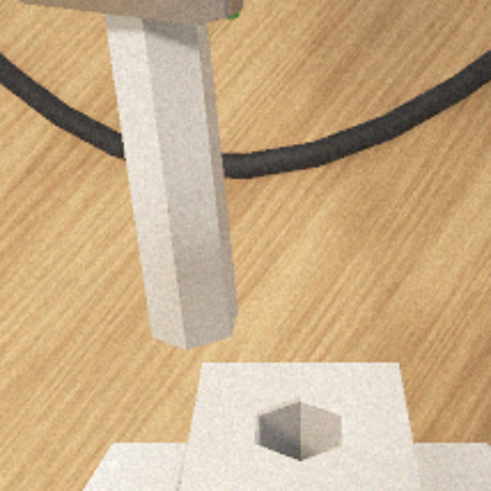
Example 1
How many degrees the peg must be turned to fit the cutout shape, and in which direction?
5.8° counterclockwise

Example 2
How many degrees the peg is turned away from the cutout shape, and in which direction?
5.8° clockwise

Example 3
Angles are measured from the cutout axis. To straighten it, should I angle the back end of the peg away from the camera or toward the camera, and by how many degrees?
Away from the camera, 1.7 degrees

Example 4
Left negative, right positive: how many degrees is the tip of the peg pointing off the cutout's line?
4.0°

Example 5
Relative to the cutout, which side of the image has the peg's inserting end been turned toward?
Right

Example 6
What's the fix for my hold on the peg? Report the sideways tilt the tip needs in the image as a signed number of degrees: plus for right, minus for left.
-4.0°

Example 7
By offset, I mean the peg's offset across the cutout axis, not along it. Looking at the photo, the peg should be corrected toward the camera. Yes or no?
Yes

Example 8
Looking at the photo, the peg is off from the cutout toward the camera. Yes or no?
No

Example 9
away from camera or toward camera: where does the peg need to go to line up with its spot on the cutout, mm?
toward camera, 5 mm

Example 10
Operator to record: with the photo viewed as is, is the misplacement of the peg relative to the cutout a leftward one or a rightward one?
Leftward

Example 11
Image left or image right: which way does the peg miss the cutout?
Image left
